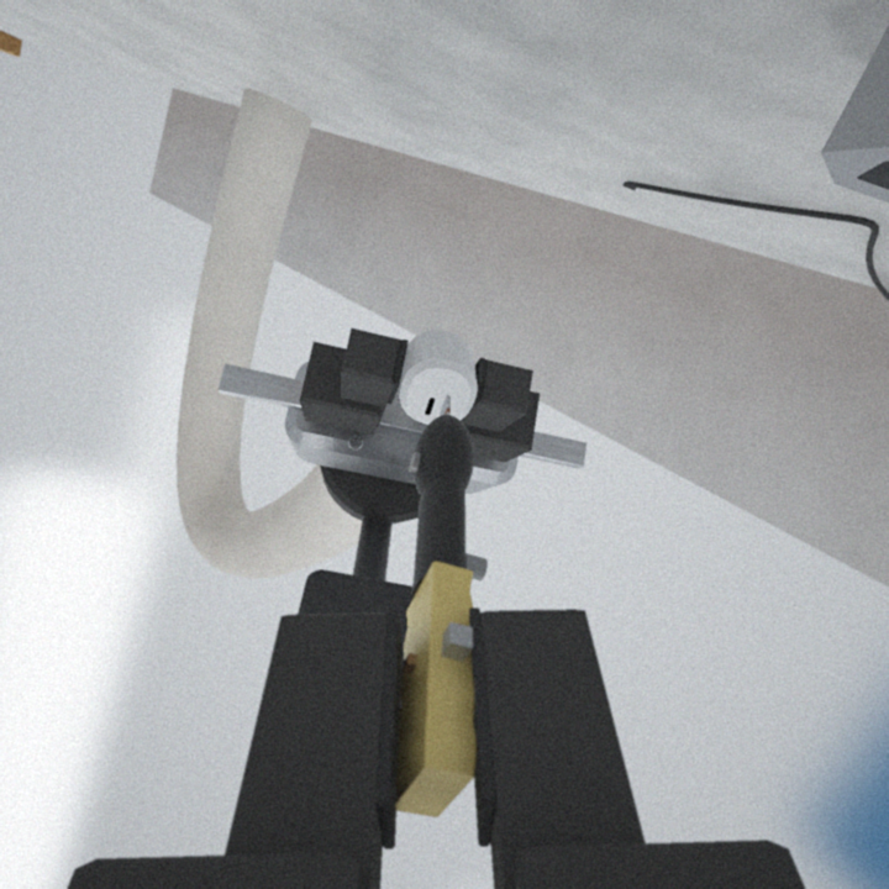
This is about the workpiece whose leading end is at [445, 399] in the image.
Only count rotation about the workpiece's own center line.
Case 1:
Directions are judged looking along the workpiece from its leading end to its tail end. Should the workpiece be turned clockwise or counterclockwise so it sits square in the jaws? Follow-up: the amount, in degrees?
clockwise, 20°
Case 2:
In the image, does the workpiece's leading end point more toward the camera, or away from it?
away
